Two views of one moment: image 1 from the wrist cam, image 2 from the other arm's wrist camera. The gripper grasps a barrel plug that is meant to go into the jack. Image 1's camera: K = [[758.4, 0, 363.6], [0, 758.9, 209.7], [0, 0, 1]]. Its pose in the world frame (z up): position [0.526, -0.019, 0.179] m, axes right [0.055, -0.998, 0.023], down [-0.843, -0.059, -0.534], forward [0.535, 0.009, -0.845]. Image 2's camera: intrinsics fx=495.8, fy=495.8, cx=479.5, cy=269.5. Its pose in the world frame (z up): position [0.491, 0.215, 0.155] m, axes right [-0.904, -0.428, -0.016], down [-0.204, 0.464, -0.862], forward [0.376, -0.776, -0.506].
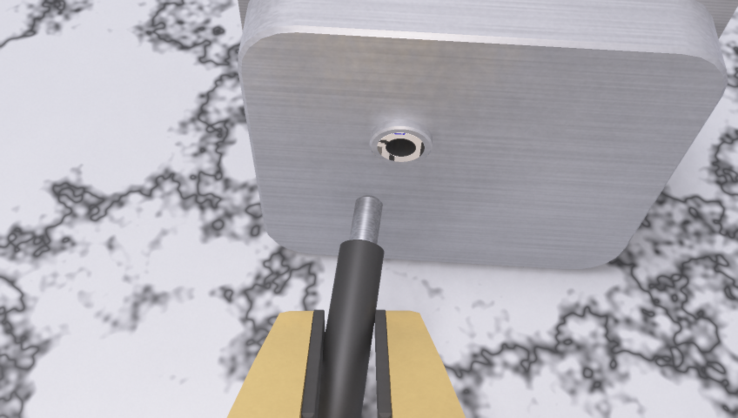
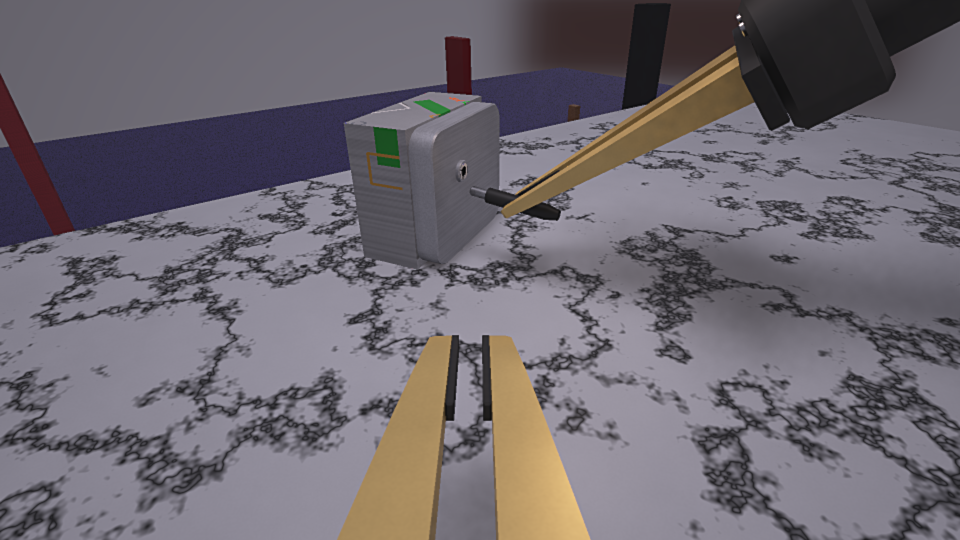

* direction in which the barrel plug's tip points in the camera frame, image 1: [0.14, -0.88, 0.46]
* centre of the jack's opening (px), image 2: [463, 171]

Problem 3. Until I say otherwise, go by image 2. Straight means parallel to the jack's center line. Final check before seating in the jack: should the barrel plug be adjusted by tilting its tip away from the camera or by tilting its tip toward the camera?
It should be adjusted by tilting its tip 3° toward the camera.

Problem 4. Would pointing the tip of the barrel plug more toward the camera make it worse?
No
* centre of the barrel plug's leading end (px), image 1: [369, 199]
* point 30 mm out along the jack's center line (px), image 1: [395, 285]
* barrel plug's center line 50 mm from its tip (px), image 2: [553, 214]

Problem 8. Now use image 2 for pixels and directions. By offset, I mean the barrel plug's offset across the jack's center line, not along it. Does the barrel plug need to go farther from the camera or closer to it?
Farther from the camera, by 1.9 mm.

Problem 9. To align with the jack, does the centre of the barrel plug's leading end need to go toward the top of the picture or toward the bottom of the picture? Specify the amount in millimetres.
up, 9.7 mm

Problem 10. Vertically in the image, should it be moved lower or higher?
Higher
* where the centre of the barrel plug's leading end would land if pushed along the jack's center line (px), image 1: [371, 170]
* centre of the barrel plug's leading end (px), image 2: [471, 190]
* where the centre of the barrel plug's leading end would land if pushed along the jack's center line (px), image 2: [459, 188]
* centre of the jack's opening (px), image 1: [400, 147]
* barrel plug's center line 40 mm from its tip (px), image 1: [338, 399]
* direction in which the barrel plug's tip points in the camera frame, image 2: [-0.86, -0.31, 0.40]
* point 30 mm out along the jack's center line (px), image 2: [513, 178]
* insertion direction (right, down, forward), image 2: [-0.90, -0.20, 0.38]

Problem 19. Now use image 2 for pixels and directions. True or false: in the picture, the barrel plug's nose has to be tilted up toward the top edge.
False

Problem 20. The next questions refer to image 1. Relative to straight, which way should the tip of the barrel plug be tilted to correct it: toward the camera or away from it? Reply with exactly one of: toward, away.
away

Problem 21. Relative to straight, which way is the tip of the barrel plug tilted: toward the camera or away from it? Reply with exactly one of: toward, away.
toward
